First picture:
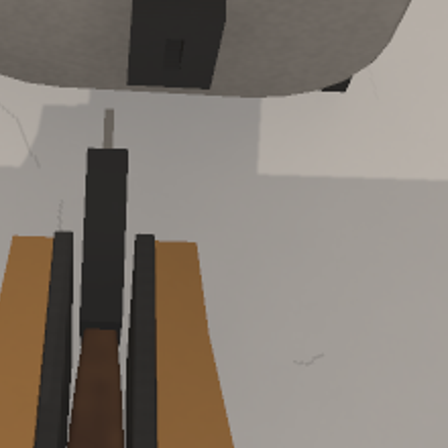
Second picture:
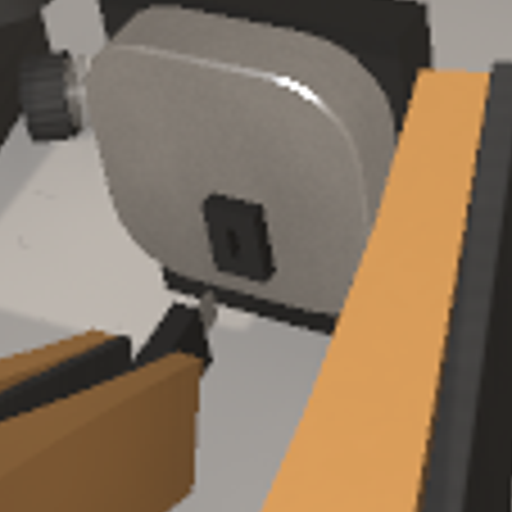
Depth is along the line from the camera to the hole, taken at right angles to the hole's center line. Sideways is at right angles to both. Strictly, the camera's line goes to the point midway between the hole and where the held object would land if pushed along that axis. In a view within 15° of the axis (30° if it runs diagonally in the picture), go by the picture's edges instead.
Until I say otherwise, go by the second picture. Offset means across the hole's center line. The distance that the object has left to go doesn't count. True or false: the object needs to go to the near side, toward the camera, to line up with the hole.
True
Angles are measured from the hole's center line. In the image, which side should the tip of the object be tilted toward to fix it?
Right
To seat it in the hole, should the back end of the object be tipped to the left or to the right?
left
